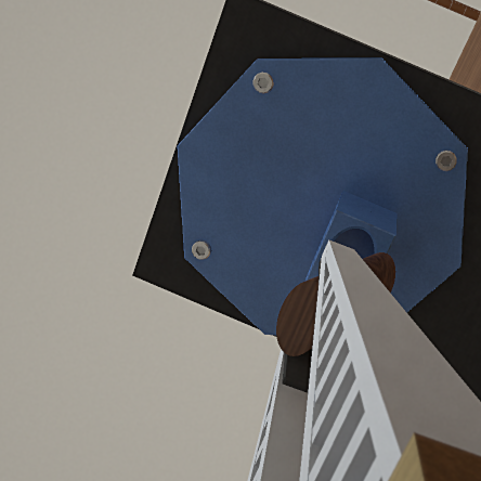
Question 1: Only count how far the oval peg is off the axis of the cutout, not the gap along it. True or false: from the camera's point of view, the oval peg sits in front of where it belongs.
False

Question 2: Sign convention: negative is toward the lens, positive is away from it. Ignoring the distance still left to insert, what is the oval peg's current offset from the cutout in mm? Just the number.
1.1

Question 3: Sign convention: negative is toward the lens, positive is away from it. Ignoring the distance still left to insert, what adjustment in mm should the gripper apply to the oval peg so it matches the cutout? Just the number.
-1.1

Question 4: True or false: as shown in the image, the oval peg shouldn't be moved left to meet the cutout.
False

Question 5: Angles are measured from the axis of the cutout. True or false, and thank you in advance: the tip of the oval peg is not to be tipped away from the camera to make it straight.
True

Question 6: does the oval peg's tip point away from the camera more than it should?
yes

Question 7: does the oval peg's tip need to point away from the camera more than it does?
no

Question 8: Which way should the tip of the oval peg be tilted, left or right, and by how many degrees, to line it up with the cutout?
Left, 19 degrees

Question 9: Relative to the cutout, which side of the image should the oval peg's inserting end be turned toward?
Left

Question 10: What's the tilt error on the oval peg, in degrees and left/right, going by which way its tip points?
19° right
